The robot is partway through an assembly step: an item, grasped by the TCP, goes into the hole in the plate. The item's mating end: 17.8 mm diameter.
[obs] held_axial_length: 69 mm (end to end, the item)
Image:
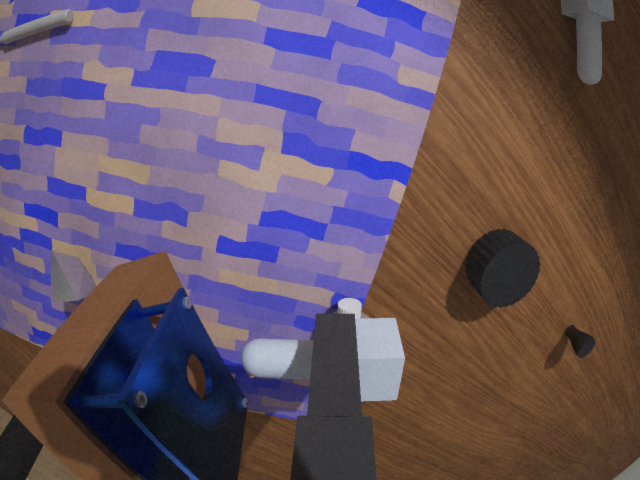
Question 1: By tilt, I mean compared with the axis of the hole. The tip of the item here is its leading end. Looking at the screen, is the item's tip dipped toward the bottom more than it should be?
No
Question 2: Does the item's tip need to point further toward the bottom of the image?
Yes
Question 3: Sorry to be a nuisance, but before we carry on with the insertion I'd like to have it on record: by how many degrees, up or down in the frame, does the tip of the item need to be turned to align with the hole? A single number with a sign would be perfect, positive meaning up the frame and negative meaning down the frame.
-14°
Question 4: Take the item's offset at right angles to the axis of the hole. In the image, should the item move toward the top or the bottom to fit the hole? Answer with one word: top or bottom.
bottom
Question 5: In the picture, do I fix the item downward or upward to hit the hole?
Fix it downward in the picture.
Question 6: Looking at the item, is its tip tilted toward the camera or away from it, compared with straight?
toward
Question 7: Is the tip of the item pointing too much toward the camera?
Yes
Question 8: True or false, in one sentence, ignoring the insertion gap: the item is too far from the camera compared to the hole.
True, it is too far from the camera.
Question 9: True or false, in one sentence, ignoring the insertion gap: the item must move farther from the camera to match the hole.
False, it must not move farther from the camera.
